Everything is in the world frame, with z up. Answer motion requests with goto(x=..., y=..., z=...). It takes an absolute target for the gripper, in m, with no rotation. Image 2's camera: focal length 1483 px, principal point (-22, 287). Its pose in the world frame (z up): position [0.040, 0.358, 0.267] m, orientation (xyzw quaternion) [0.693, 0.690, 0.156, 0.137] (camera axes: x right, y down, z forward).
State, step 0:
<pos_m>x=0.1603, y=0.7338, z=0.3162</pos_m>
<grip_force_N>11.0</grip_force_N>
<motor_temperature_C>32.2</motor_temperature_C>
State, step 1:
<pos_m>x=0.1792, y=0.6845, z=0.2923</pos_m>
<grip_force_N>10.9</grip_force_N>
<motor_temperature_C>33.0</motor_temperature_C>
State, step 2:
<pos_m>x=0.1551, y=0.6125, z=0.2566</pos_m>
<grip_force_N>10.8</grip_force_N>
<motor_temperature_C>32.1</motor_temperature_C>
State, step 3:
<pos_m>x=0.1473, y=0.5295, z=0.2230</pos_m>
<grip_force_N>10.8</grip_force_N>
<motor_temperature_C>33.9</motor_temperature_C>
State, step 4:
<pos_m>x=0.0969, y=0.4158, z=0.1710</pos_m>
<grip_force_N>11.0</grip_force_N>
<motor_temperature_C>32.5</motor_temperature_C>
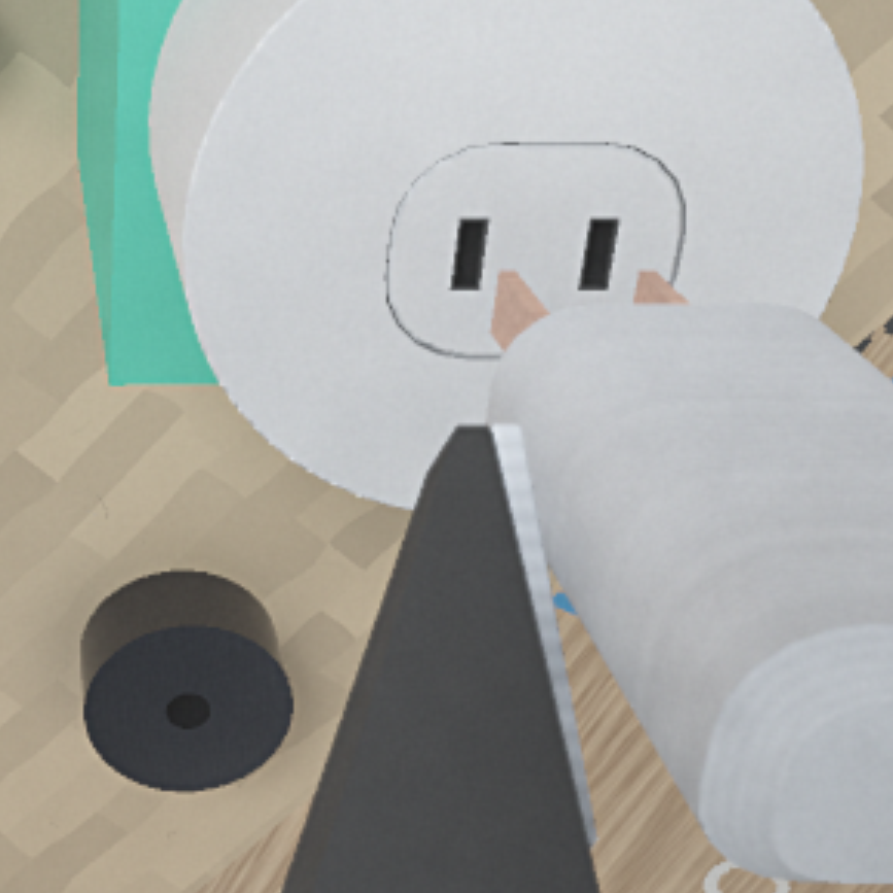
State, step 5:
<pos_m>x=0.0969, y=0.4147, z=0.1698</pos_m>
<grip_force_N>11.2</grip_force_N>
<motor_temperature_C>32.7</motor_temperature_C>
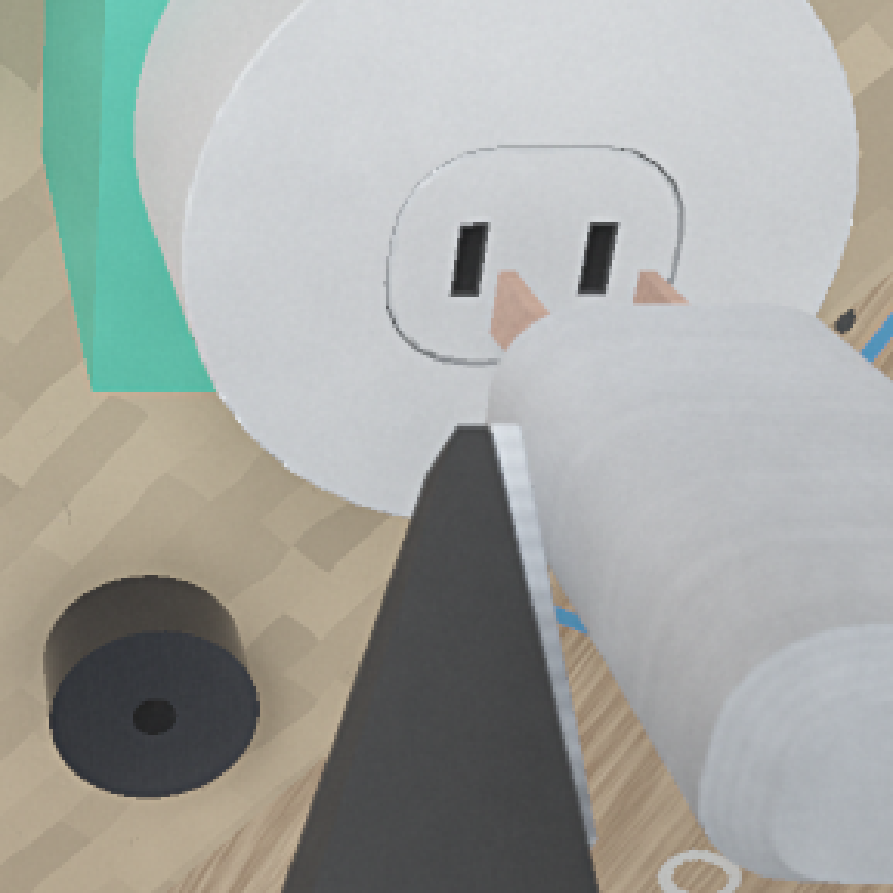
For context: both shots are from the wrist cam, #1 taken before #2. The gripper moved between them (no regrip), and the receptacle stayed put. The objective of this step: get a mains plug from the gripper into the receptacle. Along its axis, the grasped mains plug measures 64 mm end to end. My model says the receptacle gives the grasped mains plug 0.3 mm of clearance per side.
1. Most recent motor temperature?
32.7 C
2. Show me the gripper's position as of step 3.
x=0.1473, y=0.5295, z=0.2230
